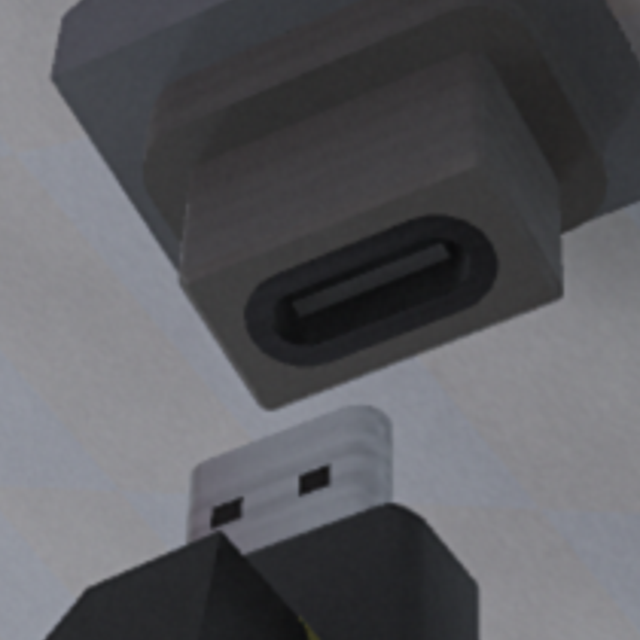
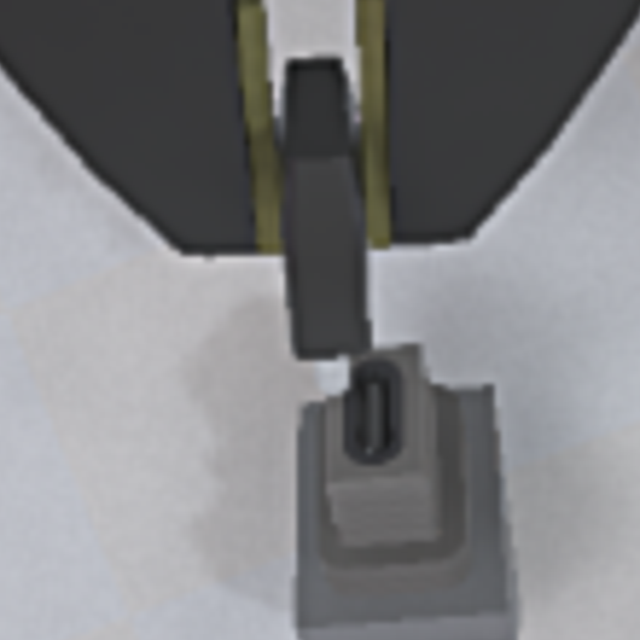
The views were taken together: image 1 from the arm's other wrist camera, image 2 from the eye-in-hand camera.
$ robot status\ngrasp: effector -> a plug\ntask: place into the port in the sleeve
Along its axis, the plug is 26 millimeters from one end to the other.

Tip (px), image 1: (290, 449)
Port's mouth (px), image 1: (369, 292)
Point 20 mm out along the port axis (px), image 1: (358, 633)
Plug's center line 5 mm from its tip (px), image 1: (287, 552)
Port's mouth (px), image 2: (373, 411)
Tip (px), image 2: (331, 350)
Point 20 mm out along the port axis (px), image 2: (327, 236)
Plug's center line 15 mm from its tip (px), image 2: (323, 217)
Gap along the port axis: 10 mm
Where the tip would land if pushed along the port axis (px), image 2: (355, 436)
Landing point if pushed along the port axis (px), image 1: (300, 285)
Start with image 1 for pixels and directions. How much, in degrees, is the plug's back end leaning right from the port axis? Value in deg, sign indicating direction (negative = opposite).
1
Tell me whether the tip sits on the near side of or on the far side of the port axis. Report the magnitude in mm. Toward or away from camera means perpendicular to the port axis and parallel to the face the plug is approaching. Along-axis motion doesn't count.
0 mm
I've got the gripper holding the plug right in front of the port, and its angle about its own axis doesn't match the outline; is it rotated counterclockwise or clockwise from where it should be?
It's rotated 3° counterclockwise from where it should be.
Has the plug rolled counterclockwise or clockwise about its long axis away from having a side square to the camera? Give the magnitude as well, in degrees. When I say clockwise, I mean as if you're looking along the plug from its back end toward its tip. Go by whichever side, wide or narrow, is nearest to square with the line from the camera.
32° counterclockwise
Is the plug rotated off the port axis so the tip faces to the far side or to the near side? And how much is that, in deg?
9° to the near side
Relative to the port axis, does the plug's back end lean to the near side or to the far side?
Far side
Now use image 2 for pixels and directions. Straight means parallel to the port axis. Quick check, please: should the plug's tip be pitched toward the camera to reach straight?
Yes
